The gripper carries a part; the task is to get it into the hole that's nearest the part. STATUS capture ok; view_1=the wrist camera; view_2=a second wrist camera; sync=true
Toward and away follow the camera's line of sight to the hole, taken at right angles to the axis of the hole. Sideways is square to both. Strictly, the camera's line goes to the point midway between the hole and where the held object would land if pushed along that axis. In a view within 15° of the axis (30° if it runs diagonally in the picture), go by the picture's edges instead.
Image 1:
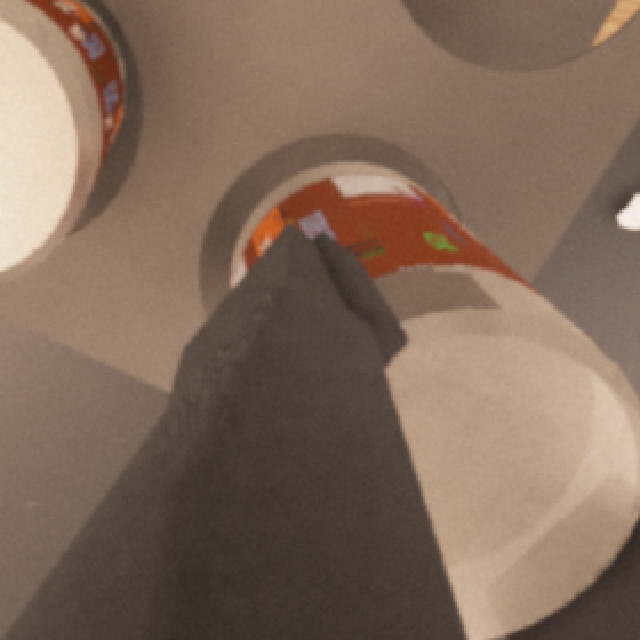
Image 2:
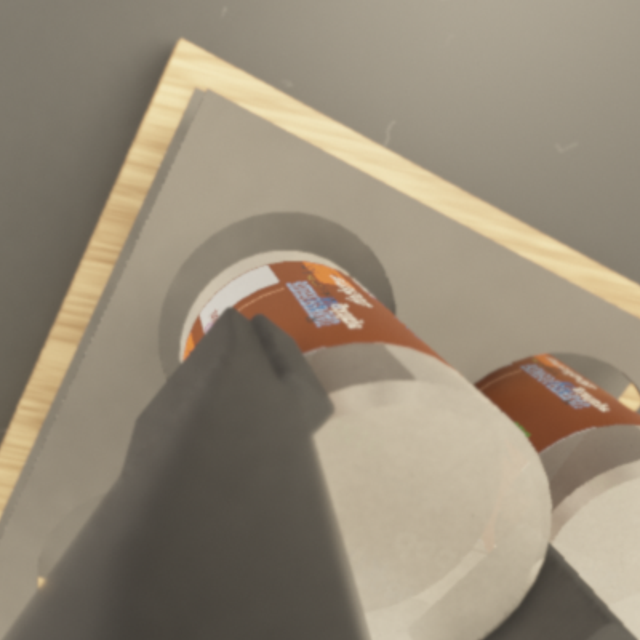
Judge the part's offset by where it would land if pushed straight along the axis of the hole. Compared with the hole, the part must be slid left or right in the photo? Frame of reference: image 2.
Right

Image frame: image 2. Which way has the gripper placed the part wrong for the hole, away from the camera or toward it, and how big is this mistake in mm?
Away from the camera, 1 mm.

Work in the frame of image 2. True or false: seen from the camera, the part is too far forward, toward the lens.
False
